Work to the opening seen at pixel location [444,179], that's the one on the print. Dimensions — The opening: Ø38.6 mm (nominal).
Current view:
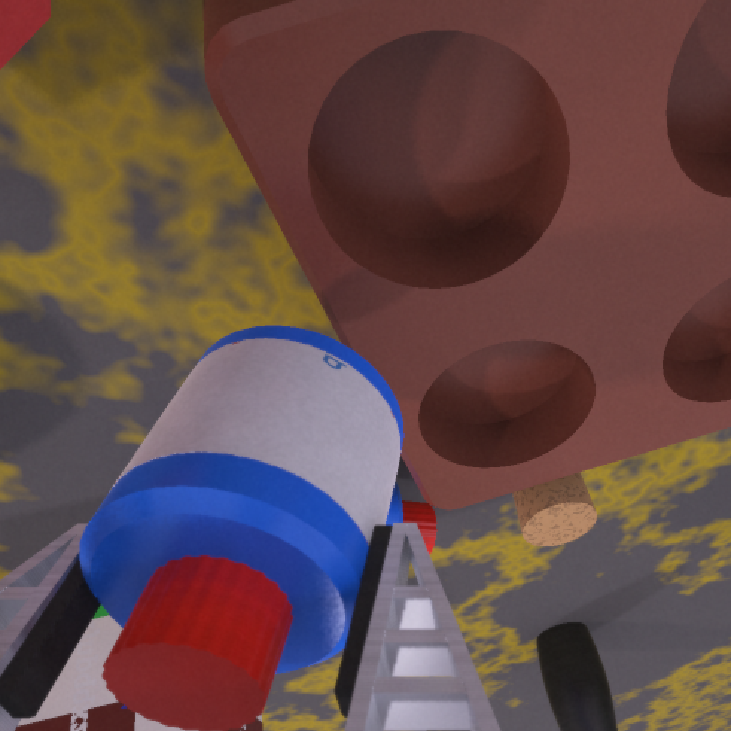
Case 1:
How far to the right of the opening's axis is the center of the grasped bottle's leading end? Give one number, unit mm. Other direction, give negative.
-28
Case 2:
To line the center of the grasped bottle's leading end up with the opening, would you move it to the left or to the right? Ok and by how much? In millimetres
28 mm right
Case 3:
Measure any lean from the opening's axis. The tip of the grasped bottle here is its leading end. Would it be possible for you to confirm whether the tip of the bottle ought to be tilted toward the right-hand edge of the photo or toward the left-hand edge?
It ought to be tilted toward the left-hand edge.
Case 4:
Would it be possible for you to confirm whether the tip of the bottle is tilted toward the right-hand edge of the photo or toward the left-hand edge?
It is tilted toward the right-hand edge.
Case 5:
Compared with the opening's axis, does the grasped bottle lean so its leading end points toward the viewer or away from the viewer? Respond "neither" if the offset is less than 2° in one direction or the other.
Away
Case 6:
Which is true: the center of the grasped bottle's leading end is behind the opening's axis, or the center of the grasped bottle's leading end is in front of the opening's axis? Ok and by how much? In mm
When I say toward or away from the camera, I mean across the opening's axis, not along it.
25 mm behind
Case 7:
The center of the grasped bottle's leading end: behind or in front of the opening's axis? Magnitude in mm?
25 mm behind
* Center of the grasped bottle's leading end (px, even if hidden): [302, 414]
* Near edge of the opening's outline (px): [433, 30]
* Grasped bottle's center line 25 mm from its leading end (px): [257, 520]
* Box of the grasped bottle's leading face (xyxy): [209, 331, 392, 484]
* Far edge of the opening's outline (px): [452, 287]
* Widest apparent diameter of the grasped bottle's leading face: 191 px
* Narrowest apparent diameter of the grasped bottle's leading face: 142 px
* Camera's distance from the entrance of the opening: 11.7 cm
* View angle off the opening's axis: 32°
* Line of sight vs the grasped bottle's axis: 37°
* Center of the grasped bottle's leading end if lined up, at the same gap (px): [468, 255]
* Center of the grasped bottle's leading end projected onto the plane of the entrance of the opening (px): [294, 337]
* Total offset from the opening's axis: 37 mm
